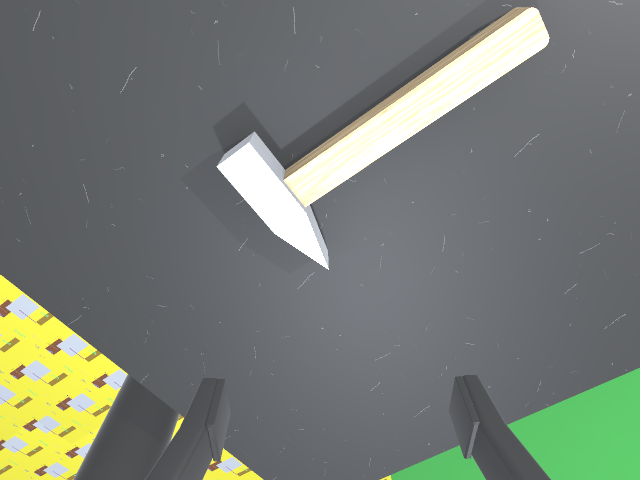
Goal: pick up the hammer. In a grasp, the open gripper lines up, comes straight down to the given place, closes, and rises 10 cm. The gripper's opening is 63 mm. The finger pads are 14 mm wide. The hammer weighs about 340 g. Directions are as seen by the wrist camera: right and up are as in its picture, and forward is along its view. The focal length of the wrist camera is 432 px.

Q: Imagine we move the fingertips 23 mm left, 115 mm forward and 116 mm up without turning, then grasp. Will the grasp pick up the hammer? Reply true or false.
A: false

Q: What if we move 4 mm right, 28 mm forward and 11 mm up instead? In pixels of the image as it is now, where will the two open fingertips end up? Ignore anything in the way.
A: (255, 333) and (436, 331)

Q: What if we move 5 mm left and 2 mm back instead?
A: (207, 397) and (433, 395)

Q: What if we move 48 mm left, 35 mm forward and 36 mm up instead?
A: (117, 262) and (290, 260)

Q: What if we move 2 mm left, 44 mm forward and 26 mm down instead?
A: (246, 422) and (410, 420)

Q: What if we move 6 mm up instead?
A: (228, 375) and (451, 372)

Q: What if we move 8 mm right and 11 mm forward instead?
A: (263, 382) and (467, 380)

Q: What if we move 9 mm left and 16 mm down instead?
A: (197, 451) and (420, 449)

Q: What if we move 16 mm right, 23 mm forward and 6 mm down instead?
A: (290, 387) and (477, 385)
